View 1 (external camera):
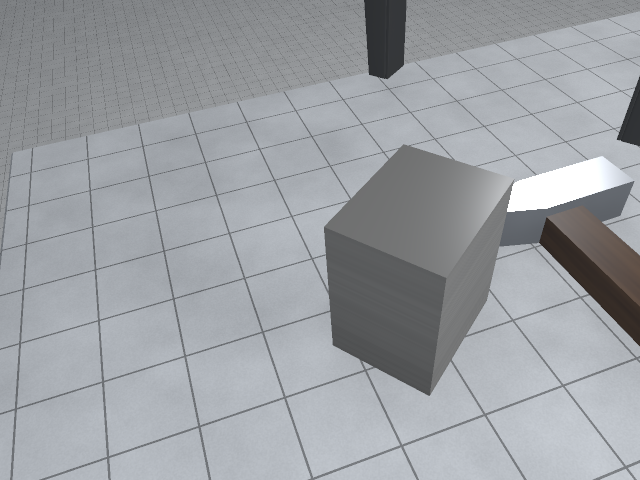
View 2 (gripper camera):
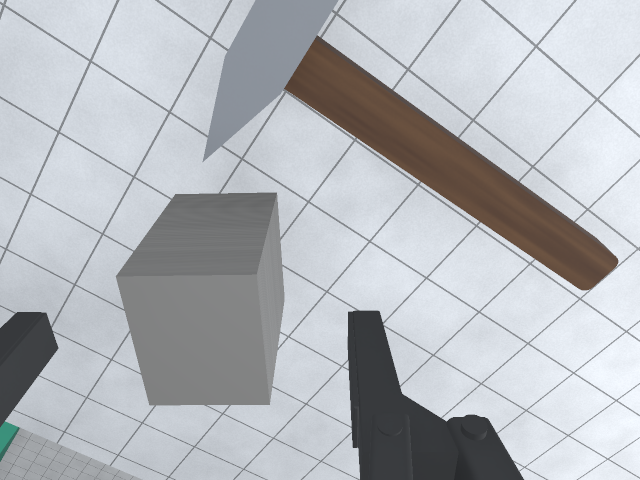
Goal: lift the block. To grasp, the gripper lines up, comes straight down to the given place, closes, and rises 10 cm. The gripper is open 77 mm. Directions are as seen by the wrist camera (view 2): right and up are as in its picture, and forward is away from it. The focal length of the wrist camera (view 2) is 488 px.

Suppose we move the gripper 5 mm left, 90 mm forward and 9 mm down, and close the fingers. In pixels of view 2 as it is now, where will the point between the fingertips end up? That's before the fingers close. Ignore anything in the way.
(238, 312)

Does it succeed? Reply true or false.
true

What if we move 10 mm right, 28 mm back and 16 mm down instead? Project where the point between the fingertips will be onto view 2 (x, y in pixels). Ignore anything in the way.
(212, 436)

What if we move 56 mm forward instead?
(236, 302)
